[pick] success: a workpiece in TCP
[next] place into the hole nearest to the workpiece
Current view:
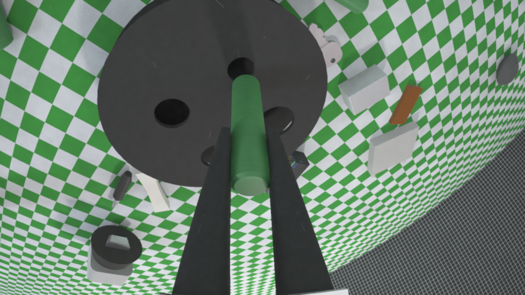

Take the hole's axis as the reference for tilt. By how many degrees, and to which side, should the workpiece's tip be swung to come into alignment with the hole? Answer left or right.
10 degrees, left

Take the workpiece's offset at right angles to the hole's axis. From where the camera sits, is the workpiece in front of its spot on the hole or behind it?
behind
